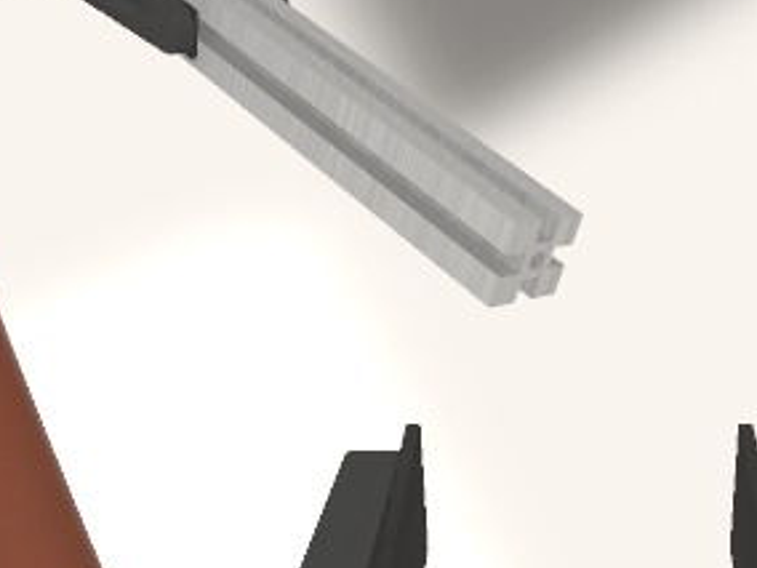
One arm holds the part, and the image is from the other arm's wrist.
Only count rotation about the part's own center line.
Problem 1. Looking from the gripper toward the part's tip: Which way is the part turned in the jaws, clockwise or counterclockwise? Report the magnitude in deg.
8° counterclockwise
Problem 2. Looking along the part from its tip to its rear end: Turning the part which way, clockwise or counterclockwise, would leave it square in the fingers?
counterclockwise
